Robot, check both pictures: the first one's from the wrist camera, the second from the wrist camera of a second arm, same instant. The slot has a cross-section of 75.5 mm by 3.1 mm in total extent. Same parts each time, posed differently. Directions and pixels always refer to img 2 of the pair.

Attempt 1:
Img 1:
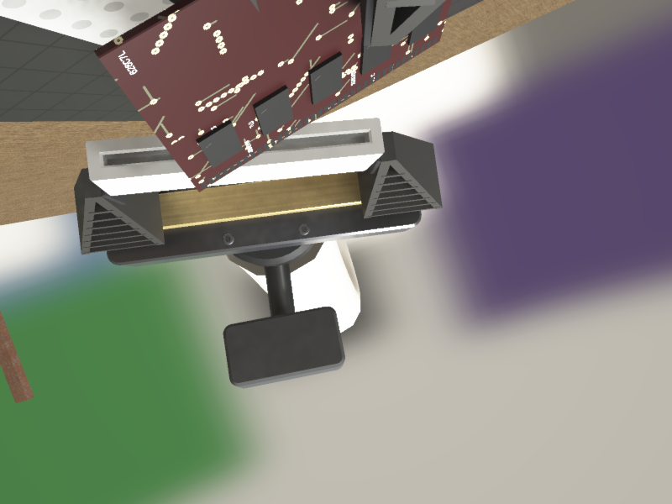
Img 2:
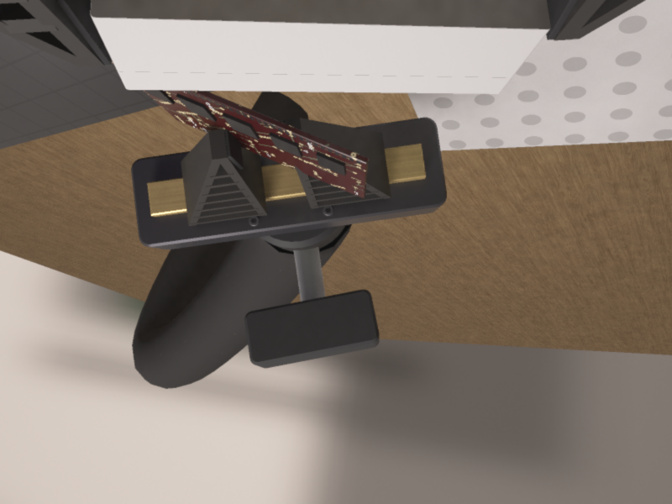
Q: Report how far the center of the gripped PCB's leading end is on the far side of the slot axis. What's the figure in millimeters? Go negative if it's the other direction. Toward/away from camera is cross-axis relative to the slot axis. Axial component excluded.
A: +1.3
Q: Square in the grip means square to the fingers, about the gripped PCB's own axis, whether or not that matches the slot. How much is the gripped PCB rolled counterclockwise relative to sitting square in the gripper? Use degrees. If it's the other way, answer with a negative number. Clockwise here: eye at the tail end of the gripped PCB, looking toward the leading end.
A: +31
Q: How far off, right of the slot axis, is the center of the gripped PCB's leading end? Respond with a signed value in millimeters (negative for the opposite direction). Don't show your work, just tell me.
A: -20.2
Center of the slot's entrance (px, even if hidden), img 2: (319, 69)
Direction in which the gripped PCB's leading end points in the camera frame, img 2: [-0.04, -0.05, -1.00]

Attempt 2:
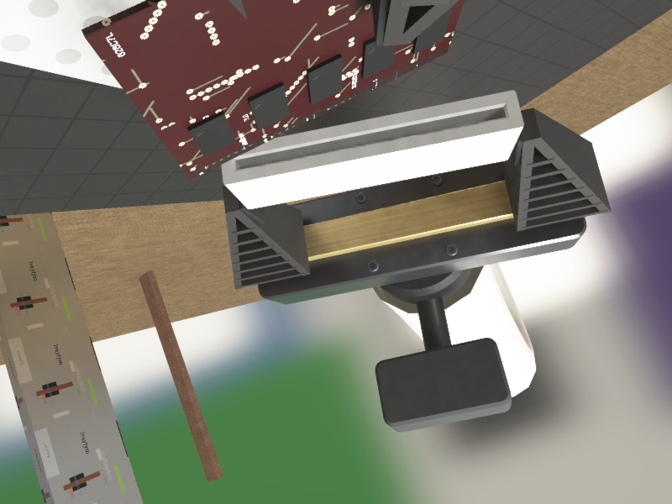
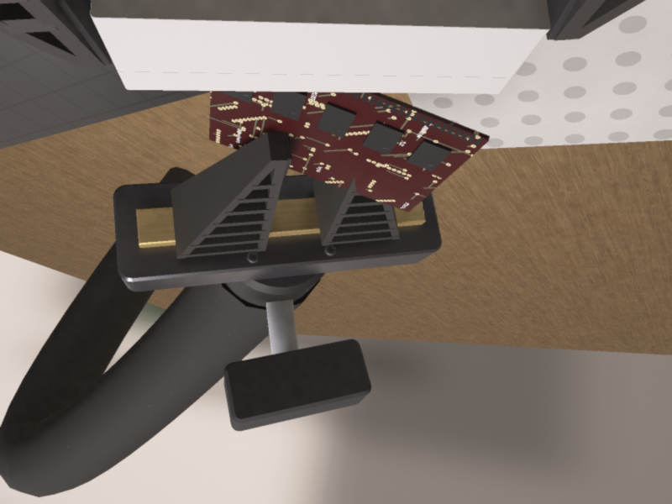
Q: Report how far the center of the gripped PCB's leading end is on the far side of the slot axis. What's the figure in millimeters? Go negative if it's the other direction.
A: +6.1
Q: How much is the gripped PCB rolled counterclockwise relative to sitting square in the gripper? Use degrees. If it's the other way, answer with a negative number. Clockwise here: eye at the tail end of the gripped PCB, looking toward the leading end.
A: +25
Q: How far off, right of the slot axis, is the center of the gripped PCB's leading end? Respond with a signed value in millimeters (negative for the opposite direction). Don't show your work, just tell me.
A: +9.4
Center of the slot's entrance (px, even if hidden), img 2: (319, 69)
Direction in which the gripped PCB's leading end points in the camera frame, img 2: [0.23, -0.24, -0.94]

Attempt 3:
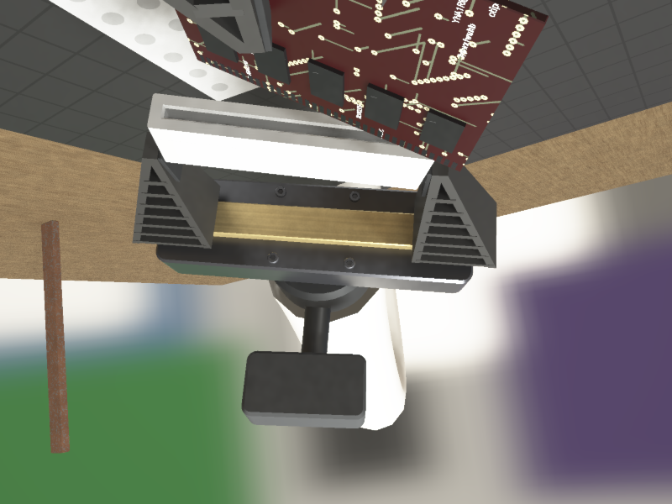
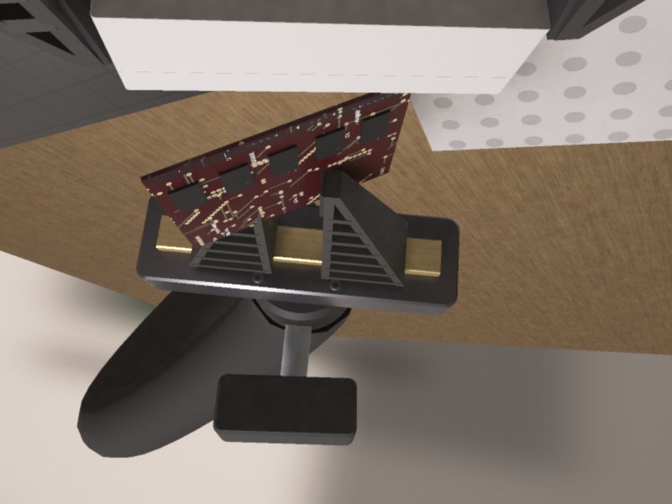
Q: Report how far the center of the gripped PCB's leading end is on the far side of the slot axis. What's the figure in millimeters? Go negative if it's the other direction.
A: -5.7
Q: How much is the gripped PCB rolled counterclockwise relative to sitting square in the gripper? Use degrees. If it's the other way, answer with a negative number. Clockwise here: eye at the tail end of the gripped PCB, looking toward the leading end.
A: -28
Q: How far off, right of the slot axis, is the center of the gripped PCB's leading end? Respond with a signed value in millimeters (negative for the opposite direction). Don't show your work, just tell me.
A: -7.6
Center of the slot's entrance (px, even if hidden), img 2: (319, 69)
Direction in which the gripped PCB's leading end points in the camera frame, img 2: [0.02, -0.26, -0.96]

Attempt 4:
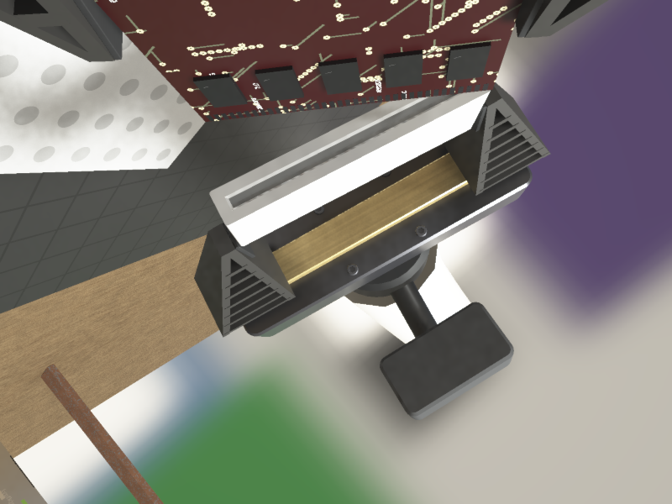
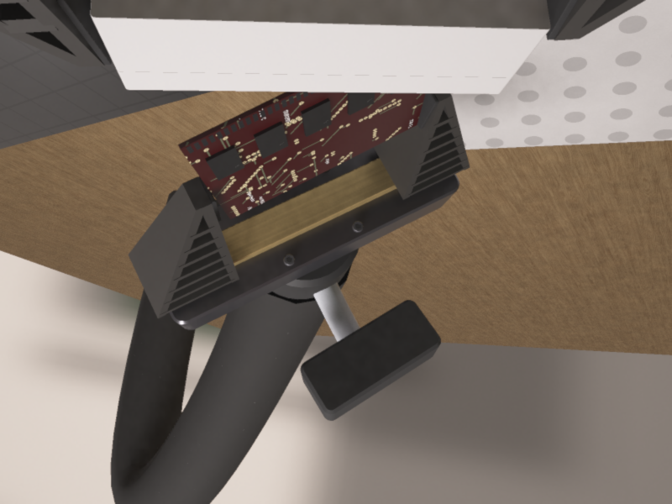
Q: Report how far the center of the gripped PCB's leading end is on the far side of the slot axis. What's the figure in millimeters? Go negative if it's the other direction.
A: +4.8
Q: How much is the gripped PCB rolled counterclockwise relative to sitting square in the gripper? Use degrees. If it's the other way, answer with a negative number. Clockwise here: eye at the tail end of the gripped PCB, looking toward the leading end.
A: 0
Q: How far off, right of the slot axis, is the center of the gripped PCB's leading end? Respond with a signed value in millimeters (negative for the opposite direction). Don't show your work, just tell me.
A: -0.9
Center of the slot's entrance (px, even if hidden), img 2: (319, 69)
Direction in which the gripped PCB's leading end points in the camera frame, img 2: [-0.02, -0.23, -0.97]
